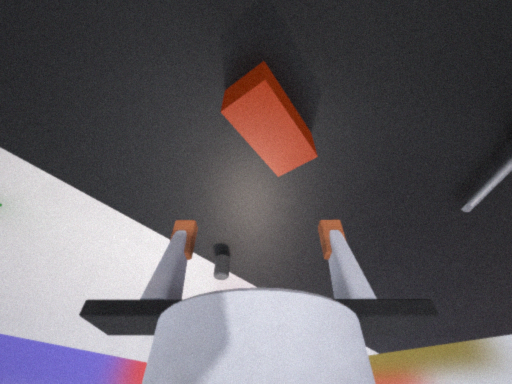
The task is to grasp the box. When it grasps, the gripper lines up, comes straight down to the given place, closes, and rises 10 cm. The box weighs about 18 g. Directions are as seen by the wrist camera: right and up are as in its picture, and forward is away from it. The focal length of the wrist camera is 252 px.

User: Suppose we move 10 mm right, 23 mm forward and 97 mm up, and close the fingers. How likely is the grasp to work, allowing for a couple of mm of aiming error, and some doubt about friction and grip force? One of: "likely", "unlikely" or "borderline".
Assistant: unlikely
